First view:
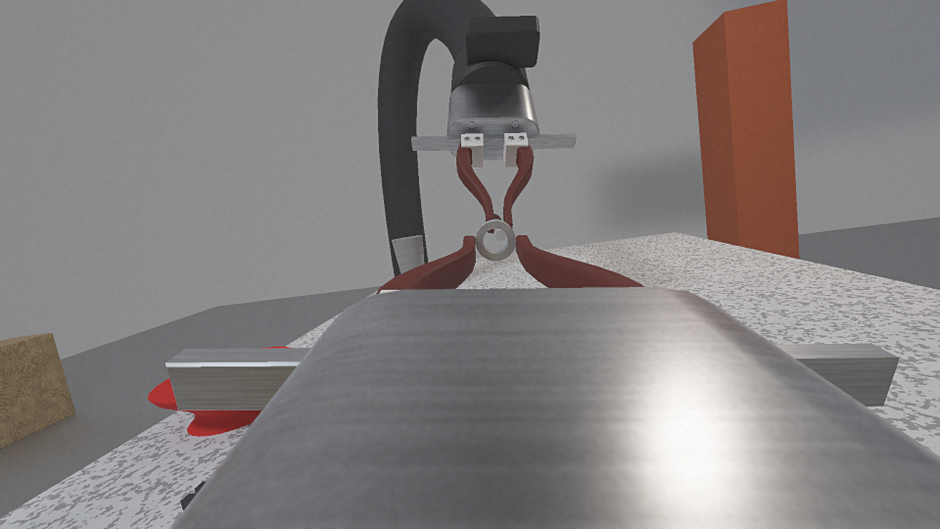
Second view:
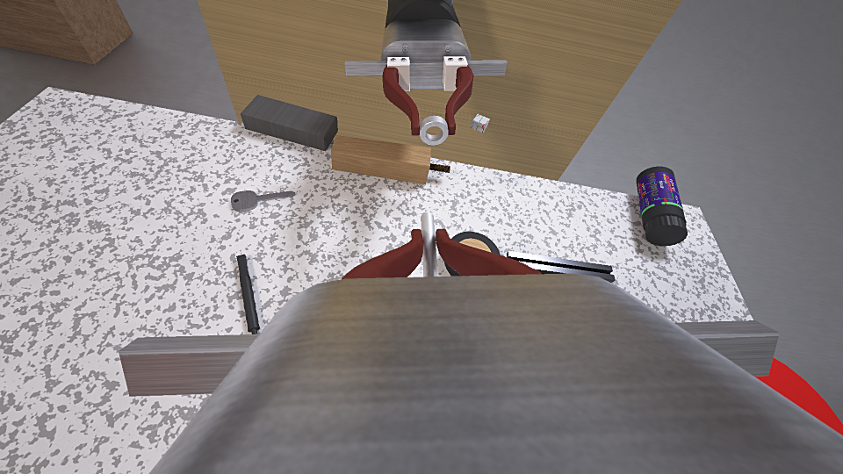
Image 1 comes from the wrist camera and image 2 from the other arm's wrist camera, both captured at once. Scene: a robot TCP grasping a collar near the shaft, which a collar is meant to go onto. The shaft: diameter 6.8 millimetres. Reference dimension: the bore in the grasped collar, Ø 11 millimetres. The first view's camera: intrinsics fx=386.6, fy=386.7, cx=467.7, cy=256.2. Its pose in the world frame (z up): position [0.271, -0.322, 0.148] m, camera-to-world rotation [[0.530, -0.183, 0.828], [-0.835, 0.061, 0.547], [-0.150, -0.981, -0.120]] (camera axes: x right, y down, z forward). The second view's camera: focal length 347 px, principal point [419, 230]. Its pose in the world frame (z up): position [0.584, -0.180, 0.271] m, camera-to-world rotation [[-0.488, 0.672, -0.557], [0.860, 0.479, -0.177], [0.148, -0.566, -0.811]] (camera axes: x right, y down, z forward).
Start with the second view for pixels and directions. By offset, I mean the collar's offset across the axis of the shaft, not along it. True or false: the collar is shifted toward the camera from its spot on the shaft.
True

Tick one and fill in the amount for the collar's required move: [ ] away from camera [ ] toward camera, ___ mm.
Away from camera, 6 mm

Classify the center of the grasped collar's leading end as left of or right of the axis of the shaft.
Right

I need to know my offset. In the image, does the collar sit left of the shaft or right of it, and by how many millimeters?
Right of it, 7 mm
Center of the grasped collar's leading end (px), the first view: [494, 239]
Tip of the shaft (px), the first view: [500, 235]
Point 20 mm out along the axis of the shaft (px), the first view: [503, 240]
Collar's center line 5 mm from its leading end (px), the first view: [495, 240]
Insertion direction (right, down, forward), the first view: [0.02, -0.19, 0.98]
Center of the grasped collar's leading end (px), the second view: [434, 134]
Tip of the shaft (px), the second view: [427, 217]
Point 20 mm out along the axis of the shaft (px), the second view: [425, 189]
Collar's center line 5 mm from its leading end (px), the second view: [433, 129]
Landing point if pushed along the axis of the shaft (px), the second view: [441, 208]
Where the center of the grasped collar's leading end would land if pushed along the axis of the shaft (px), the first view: [489, 224]
